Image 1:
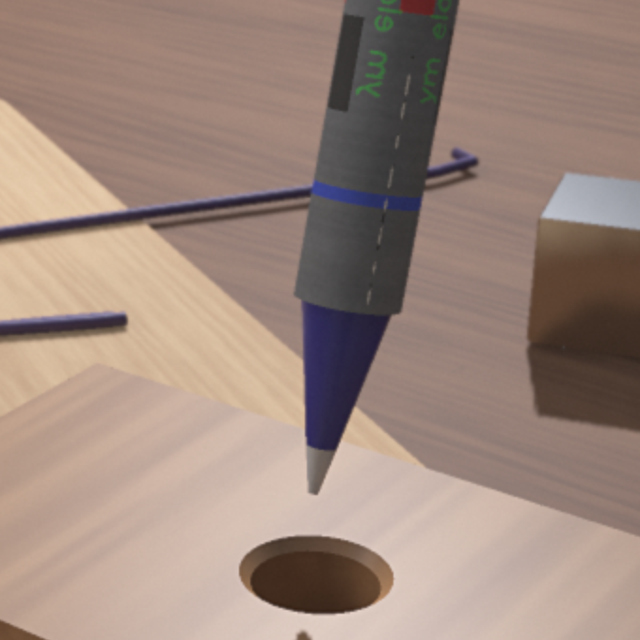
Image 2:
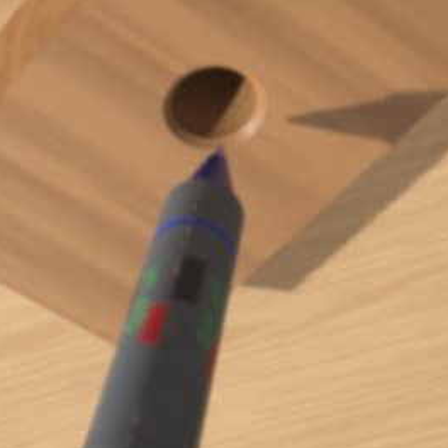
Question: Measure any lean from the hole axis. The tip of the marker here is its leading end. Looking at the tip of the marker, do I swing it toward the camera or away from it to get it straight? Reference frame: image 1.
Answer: Away

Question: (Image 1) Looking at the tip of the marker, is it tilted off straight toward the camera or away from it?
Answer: Toward

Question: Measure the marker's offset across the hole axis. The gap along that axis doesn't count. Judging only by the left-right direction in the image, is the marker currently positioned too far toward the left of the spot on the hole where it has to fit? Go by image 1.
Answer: Yes

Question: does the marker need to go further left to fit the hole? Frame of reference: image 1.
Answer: no

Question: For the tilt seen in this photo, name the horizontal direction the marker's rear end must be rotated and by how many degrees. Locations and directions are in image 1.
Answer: Left, 7°
